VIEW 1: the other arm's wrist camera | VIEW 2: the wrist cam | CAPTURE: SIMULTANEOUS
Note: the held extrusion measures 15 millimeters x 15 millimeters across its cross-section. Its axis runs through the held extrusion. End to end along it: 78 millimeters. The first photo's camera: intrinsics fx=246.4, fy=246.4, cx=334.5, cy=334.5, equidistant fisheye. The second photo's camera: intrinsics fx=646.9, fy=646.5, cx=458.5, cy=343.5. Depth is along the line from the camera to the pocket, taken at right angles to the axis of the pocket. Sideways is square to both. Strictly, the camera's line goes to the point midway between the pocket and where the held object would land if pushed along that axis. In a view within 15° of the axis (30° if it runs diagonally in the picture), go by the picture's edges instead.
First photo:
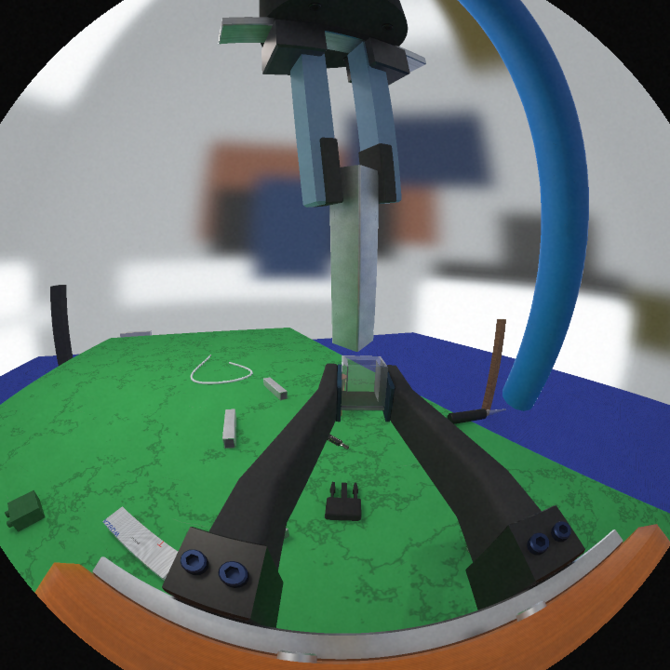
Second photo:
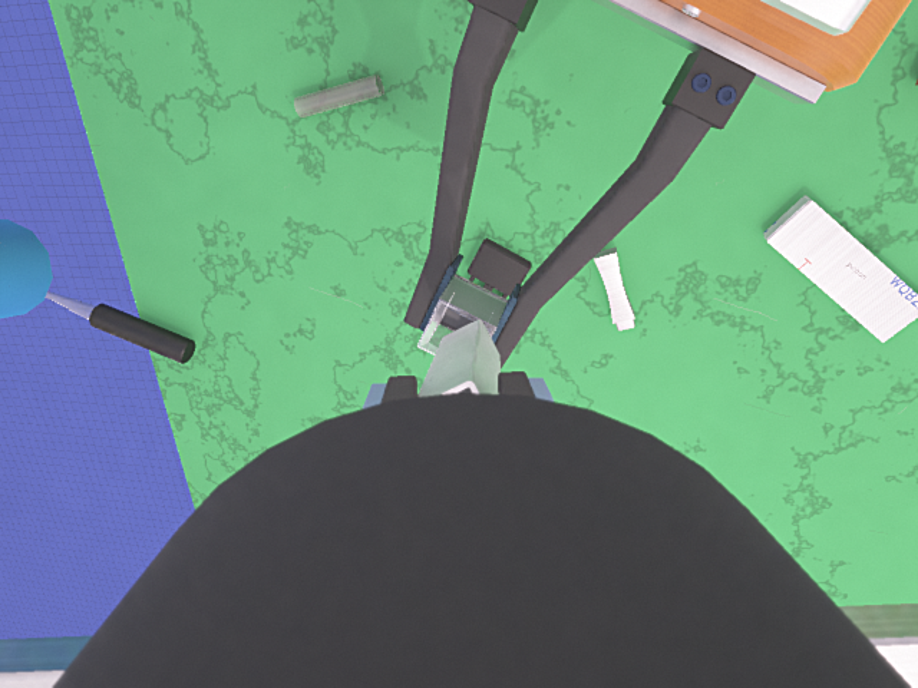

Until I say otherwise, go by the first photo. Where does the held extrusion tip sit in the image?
(353, 341)
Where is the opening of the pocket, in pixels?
(363, 360)
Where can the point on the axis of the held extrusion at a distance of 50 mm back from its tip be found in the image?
(354, 235)
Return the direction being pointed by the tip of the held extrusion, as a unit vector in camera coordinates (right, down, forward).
[0.01, 0.89, 0.45]
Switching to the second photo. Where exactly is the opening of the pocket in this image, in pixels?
(455, 337)
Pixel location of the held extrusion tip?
(470, 348)
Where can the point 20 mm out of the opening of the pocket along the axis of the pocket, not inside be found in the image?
(441, 365)
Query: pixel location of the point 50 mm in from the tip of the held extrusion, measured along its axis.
(463, 388)
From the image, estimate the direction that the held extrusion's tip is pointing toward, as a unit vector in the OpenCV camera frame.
[0.06, -0.20, 0.98]
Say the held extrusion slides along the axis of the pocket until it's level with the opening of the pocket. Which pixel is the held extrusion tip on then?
(477, 333)
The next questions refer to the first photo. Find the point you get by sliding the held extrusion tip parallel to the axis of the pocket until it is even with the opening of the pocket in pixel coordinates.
(352, 362)
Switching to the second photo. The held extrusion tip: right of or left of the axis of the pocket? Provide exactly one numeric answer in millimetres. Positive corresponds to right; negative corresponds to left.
6
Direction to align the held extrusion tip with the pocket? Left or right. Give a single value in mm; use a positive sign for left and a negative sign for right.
6
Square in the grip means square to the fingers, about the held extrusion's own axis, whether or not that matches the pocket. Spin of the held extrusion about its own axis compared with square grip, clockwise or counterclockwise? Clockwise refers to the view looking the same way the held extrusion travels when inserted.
counterclockwise
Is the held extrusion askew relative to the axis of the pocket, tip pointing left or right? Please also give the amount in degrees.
left, 2 deg
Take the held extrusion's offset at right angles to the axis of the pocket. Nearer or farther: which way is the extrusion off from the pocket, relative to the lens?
Nearer
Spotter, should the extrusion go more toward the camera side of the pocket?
No
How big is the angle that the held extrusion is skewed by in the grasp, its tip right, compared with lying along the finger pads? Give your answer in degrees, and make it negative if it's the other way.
4
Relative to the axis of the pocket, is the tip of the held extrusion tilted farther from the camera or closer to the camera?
farther
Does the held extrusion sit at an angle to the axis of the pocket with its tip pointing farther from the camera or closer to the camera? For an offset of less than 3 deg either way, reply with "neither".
farther
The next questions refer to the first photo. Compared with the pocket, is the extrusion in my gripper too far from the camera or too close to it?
It's too close to the camera.
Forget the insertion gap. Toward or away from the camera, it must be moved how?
Away from the camera
